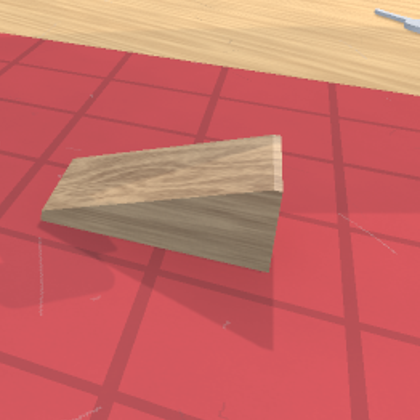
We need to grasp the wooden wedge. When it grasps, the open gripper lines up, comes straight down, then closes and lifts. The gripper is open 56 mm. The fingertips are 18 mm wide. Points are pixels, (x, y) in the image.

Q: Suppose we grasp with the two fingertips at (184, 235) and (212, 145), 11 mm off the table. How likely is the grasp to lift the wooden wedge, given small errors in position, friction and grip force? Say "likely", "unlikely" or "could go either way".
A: likely
